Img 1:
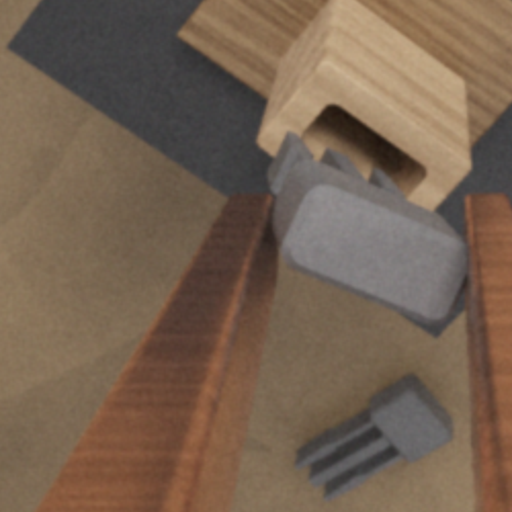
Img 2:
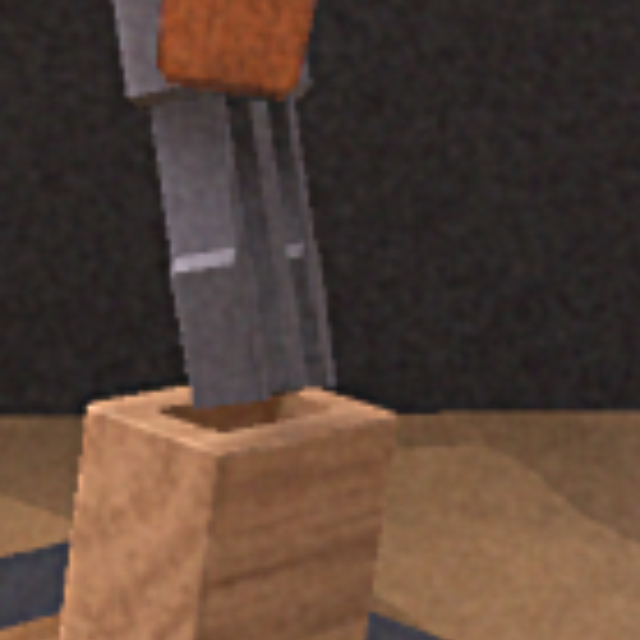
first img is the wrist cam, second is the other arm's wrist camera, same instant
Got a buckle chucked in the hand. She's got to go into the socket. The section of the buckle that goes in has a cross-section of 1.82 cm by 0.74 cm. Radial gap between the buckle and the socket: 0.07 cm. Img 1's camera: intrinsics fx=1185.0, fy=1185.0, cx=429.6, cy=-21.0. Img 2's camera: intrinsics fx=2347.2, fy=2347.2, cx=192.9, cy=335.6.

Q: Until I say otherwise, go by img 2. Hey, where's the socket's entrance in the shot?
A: x=247, y=409
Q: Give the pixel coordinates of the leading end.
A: x=266, y=396
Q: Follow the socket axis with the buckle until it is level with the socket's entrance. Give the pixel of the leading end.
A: x=262, y=426
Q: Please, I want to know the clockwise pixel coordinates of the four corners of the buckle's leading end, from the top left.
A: x=192, y=409, x=270, y=393, x=336, y=384, x=261, y=400
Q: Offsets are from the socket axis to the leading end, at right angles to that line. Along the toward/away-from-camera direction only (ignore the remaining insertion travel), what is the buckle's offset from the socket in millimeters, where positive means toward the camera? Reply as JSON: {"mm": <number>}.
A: {"mm": 5.7}
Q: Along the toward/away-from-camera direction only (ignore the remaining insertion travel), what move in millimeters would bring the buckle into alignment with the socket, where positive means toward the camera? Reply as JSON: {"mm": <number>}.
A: {"mm": -5.7}
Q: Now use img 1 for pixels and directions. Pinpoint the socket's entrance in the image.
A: x=364, y=155
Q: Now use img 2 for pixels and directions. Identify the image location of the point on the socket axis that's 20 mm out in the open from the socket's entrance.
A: x=274, y=212
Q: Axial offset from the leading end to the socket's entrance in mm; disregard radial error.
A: 3.0 mm
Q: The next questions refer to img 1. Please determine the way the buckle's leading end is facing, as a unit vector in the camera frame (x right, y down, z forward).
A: [-0.23, -0.06, 0.97]
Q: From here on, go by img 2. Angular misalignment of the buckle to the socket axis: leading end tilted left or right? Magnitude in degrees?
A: right, 16°
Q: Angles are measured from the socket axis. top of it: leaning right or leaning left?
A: left
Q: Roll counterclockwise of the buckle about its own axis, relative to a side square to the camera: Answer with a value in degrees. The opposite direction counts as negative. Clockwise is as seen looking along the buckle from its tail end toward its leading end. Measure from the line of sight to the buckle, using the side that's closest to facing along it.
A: -27
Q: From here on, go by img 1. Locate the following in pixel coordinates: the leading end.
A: x=325, y=173
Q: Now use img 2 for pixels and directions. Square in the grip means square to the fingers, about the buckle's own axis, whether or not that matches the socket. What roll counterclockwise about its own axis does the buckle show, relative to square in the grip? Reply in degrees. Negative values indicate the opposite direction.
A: -26
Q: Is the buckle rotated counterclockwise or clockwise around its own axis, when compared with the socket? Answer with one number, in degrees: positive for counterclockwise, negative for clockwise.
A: 11
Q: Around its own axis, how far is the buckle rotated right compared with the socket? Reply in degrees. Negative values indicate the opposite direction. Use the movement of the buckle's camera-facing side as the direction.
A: 11
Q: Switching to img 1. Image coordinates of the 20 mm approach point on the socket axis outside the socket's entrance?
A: x=357, y=224
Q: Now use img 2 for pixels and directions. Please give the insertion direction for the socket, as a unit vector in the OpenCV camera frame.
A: [-0.13, 0.97, 0.23]
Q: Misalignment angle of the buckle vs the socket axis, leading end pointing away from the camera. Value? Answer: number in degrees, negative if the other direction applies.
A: -13
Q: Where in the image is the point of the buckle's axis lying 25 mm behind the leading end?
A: x=228, y=140
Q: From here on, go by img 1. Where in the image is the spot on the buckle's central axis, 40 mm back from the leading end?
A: x=373, y=246
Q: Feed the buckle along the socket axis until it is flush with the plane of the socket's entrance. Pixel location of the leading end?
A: x=327, y=163
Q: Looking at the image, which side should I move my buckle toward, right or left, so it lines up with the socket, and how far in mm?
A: Right, 5.5 mm
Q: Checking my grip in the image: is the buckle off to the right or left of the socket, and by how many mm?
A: Left, 5.5 mm
